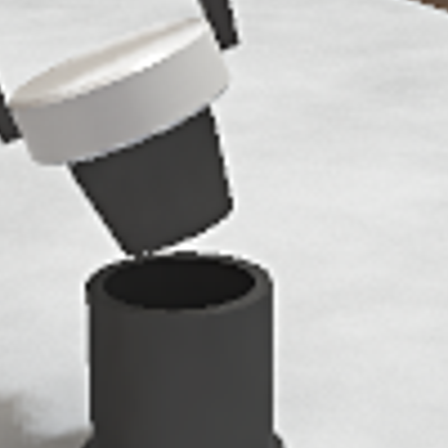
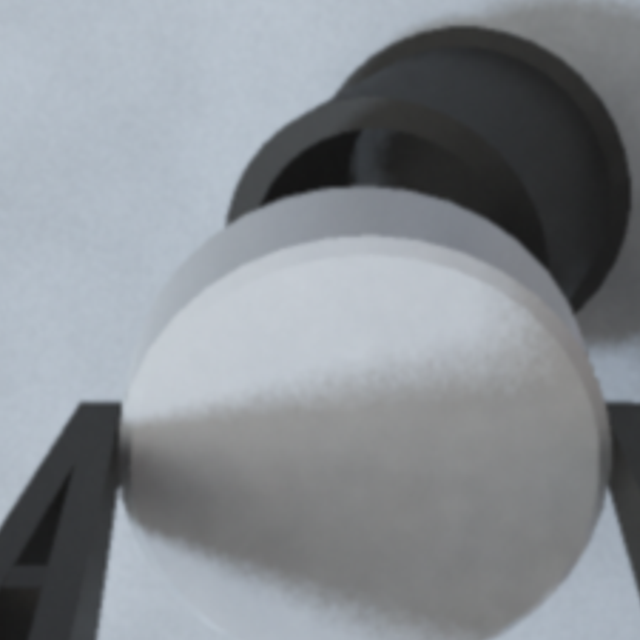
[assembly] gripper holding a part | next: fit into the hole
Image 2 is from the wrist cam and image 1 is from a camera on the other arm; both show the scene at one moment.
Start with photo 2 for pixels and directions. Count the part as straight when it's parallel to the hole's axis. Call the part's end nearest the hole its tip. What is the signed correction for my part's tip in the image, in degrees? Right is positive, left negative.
20°
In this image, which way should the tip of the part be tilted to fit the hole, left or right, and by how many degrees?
Right, 20 degrees
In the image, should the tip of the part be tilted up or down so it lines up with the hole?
down
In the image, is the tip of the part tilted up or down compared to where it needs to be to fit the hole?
up
